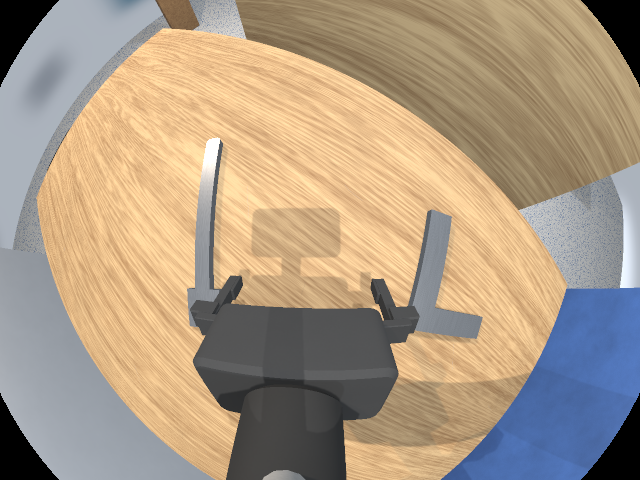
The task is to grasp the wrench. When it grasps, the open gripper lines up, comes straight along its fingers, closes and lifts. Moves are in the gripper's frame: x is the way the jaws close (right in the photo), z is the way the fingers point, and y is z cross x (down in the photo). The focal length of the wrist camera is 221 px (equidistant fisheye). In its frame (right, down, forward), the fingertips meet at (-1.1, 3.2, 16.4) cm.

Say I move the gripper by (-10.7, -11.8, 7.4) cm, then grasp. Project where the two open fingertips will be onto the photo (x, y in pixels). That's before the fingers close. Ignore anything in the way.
(169, 142) and (251, 129)

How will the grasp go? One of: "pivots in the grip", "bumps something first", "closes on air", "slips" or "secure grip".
closes on air

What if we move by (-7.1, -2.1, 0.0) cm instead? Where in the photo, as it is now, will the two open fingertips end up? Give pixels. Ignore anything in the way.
(165, 252) and (275, 257)

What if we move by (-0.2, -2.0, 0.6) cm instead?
(239, 254) and (370, 256)
